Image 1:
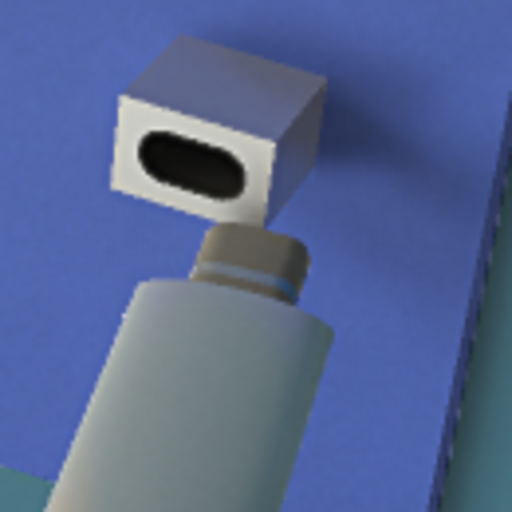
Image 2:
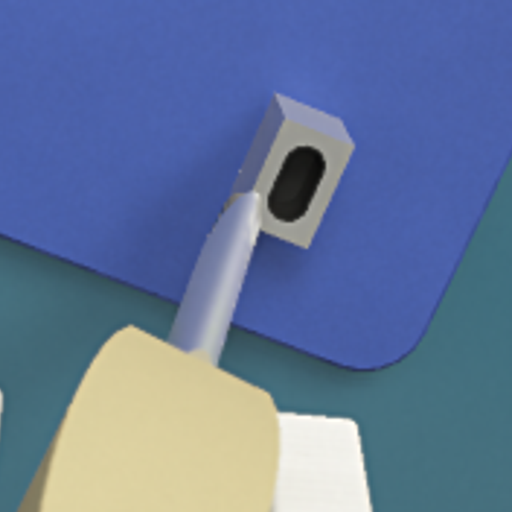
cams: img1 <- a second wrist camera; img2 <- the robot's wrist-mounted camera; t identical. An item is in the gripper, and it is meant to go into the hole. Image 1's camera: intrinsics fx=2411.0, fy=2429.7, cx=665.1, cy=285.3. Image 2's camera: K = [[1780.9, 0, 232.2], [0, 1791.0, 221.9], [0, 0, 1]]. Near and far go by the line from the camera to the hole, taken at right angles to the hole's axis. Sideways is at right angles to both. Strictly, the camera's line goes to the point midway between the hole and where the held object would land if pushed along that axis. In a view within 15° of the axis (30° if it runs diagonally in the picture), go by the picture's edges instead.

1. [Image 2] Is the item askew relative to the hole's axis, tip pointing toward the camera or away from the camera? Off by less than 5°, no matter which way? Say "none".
none
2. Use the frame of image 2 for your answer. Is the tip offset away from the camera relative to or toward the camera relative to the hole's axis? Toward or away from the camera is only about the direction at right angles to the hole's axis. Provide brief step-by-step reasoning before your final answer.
Image 2: tip at [234, 224], hole at [296, 184]
Image 1: tip at [259, 247], hole at [191, 165]
Let g be the gap along the axis, d the offset away from image 2's camera, and s the offset to the right in image 2
s ≈ -8.2 mm
In image 2 it looks 1.9 mm out along the axis: 0.3 g + 0.95 d + 0.06 s = 1.9
In image 1 it looks 1.6 mm out along the axis: 0.59 g - 0.75 d - 0.3 s = 1.6
Solving: g = 1.2 mm, d = 2.1 mm
Final answer: Away
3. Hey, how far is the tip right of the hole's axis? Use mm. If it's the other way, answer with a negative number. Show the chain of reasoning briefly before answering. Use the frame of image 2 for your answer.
Tip at [234, 224], hole at [296, 184]
Gap along the axis ≈ 1.2 mm
Pushed straight in, it lands at [234, 221]
Its miss has a component of 70.6 px left
Scale that way ≈ 8.59 px/mm
Offset = 70.6 / 8.59 = 8.2 mm
Final answer: -8.2
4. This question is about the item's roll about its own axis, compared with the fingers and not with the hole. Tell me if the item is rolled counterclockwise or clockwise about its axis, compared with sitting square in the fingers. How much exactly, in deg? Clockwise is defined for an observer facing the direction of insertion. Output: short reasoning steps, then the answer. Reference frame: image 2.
Across its tip, its midline runs from [218, 217] to [250, 232]
Square in the fingers, that would run from [217, 221] to [252, 228]
So it's rolled about 17° clockwise
Final answer: Clockwise, 17°
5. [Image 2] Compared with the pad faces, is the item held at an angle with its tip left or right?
Right
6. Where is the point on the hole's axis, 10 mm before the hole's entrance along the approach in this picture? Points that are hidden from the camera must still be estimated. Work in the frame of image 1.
[142, 222]
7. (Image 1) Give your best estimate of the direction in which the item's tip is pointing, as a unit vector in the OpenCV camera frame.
[0.10, -0.65, 0.76]
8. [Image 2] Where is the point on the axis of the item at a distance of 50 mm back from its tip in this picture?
[163, 432]
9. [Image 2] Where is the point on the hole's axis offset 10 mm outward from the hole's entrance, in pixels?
[306, 209]
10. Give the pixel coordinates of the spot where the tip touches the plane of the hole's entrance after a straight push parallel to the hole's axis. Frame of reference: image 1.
[264, 240]
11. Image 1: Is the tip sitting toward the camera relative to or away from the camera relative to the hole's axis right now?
Away
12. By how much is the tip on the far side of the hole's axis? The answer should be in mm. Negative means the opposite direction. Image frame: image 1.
1.4
